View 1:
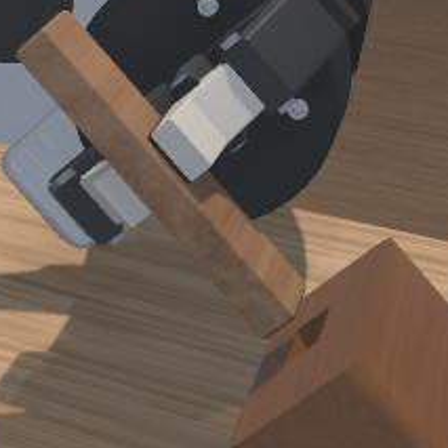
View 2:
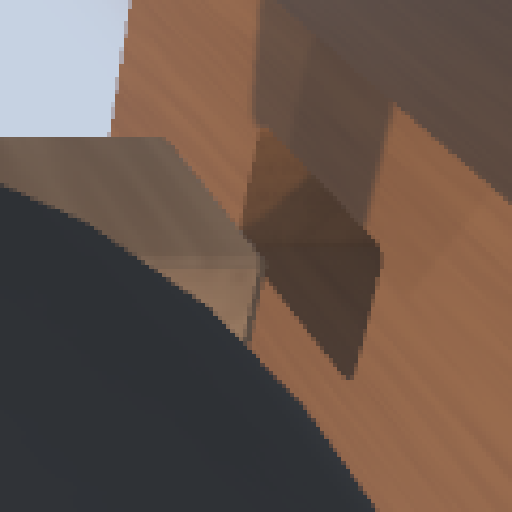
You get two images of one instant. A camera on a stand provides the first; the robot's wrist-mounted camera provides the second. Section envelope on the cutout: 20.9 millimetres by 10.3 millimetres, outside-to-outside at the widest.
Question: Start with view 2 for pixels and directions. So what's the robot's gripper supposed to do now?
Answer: It's lined up and straight, so slide it straight in.
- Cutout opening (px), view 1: x=306, y=336
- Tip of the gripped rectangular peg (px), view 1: x=287, y=313
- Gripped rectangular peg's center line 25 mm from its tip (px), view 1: x=213, y=228
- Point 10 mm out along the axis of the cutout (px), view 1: x=276, y=302
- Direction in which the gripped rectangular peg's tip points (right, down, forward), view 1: [0.66, 0.75, 0.02]
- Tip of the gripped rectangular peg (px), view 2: x=208, y=249
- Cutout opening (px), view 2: x=303, y=245
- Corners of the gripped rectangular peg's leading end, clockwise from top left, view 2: x=174, y=147, x=267, y=263, x=246, y=362, x=159, y=237
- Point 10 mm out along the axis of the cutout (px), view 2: x=162, y=246
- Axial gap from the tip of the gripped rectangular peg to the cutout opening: 6.7 mm
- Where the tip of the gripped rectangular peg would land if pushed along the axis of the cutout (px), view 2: x=302, y=248
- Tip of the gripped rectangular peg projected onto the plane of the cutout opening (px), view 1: x=306, y=335
